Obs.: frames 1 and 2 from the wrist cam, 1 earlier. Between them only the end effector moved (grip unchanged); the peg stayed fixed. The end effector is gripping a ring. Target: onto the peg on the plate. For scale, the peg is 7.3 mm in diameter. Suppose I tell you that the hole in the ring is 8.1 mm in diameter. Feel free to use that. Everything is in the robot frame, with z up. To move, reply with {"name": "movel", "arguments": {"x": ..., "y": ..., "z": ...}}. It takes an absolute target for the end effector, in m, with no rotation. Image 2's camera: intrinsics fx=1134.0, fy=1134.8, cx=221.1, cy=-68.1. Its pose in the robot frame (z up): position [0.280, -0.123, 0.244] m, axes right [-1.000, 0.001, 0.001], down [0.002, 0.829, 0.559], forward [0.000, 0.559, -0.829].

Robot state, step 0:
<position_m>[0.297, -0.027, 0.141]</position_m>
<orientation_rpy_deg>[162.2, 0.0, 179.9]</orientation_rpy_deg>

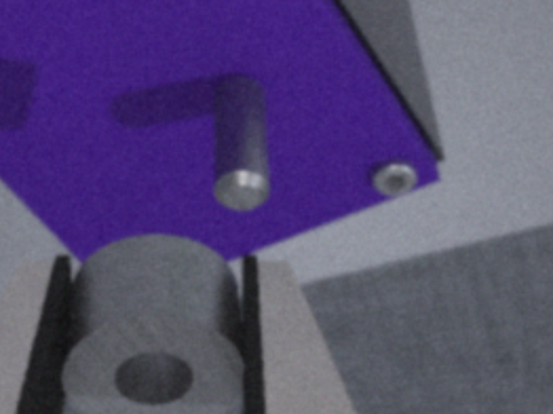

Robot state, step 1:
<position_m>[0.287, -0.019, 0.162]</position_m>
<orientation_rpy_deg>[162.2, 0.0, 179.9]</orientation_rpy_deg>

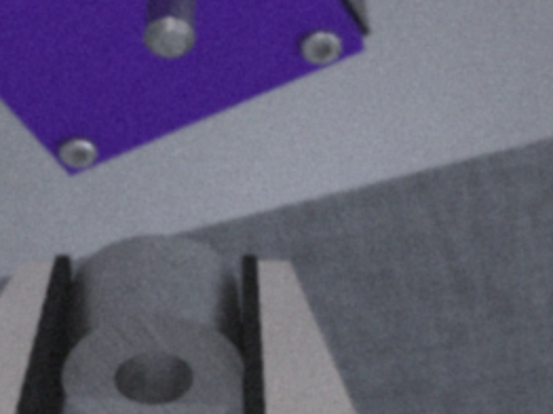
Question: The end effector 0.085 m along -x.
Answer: {"name": "movel", "arguments": {"x": 0.202, "y": -0.019, "z": 0.162}}
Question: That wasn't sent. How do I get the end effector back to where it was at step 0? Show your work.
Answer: Now at [0.287, -0.019, 0.162]
Move by [0.010, -0.008, -0.021]
x: 0.287 + 0.010 = 0.297
y: -0.019 - 0.008 = -0.027
z: 0.162 - 0.021 = 0.141
Answer: {"name": "movel", "arguments": {"x": 0.297, "y": -0.027, "z": 0.141}}
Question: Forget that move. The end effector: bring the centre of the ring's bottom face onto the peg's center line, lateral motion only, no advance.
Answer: {"name": "movel", "arguments": {"x": 0.287, "y": -0.020, "z": 0.162}}
